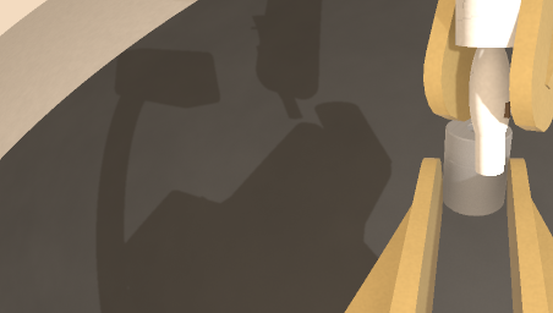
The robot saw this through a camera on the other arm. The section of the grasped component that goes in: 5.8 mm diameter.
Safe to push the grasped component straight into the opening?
No. Swing the grasped component's tail end 4.4 degrees right and 4.8 degrees toward the camera, pivoting on its tip. Move the grasped component 3.3 mm left and 29.7 mm away from the camera. Then guide it straight in.
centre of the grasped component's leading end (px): (489, 170)
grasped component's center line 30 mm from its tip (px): (491, 19)
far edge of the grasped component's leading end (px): (489, 164)
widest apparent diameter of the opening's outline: 24 px
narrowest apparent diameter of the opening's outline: 9 px
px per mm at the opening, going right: 3.6
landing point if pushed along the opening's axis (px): (488, 183)
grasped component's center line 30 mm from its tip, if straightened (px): (503, 20)
